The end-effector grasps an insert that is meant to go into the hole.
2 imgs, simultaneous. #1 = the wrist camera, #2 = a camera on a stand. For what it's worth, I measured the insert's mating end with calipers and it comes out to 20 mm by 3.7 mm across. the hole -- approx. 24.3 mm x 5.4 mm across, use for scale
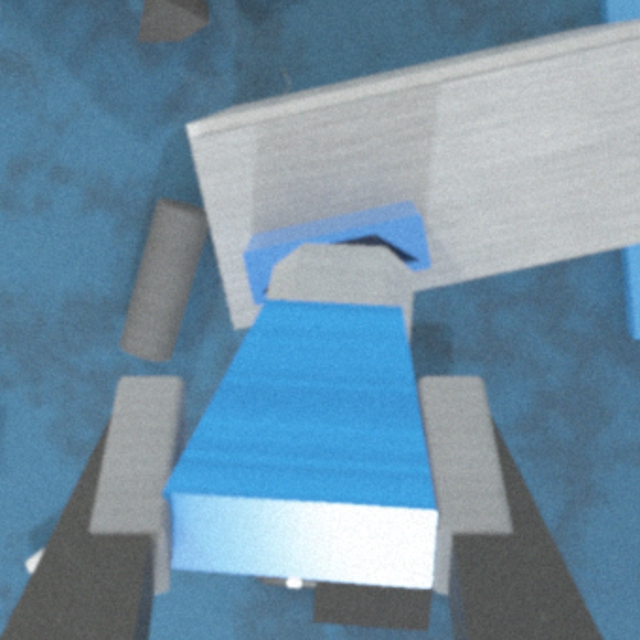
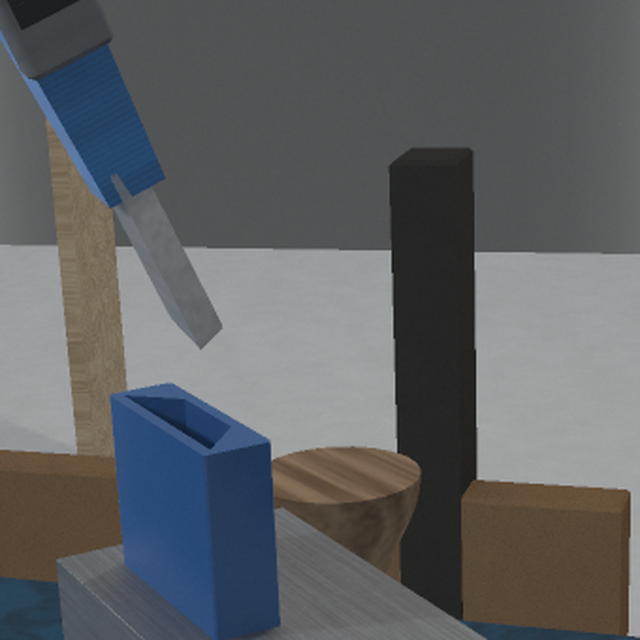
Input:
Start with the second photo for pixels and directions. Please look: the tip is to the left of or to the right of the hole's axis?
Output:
Right
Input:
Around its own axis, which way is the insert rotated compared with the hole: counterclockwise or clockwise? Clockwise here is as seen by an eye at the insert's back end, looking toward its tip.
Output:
Clockwise
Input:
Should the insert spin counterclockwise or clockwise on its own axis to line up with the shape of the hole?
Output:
Counterclockwise
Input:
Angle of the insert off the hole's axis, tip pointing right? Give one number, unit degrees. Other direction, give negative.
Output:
+23
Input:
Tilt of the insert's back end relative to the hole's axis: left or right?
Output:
Left
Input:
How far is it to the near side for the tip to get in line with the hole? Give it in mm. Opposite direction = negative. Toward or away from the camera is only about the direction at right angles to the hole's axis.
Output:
-0.6
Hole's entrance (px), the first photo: (336, 260)
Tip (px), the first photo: (344, 255)
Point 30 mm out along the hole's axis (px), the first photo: (338, 292)
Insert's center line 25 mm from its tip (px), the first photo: (328, 355)
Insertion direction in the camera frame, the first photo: [0.02, -0.24, 0.97]
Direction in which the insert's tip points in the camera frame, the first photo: [0.11, -0.58, 0.80]
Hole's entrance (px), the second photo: (186, 416)
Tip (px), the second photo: (199, 327)
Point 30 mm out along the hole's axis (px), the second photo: (167, 154)
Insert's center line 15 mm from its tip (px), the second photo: (138, 208)
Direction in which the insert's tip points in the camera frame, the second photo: [0.46, 0.84, 0.30]
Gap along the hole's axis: 10.6 mm
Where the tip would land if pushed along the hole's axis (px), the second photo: (206, 416)
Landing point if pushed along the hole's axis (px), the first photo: (343, 246)
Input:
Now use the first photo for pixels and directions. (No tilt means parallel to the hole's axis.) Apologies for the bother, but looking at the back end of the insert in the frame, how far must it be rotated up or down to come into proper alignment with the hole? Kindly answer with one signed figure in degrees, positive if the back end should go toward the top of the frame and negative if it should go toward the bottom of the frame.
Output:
+22°
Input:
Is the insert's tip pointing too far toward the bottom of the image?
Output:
No
